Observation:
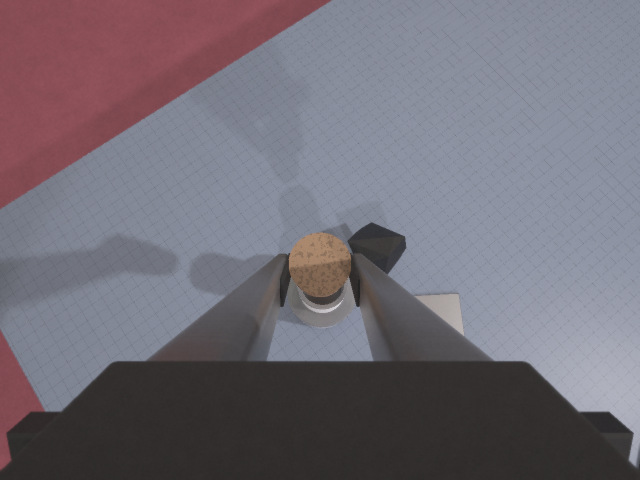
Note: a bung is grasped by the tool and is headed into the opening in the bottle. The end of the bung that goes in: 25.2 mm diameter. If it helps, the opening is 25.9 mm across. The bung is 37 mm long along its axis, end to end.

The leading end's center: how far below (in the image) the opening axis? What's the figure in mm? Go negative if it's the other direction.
0.5
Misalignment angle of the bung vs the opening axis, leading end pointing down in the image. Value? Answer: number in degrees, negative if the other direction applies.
0
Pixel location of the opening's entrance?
(322, 282)
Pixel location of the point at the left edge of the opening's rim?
(300, 282)
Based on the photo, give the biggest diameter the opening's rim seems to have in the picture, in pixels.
43 px
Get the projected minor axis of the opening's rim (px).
43 px
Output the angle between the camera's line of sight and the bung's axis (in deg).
8°
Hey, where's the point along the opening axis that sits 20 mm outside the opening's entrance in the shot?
(322, 278)
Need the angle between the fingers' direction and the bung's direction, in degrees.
25°
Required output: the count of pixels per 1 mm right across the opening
1.7
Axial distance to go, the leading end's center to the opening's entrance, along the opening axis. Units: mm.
Hard to tell from nearly end-on: probably 16 to 40 mm. A look from the side would help.
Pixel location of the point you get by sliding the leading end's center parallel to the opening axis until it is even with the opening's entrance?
(320, 283)
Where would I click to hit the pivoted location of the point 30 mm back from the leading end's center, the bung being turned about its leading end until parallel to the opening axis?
(320, 265)
